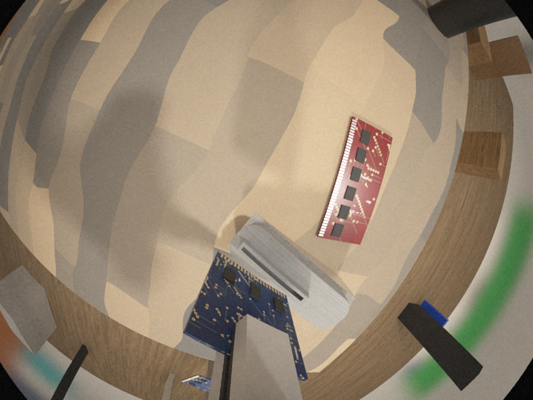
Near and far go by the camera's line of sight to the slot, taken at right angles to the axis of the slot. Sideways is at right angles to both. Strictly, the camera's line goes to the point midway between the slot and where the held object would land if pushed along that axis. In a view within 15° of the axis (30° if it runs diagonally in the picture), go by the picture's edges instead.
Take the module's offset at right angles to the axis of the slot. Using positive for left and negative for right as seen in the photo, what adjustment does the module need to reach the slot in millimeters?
-9 mm
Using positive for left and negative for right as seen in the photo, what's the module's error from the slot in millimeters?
+9 mm
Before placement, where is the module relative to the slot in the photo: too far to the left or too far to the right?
It's too far to the left.
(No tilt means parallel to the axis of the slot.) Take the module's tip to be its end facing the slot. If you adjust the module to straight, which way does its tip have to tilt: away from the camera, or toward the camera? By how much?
Away from the camera, 3.3 degrees
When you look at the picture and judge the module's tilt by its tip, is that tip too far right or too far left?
The tip is too far left.
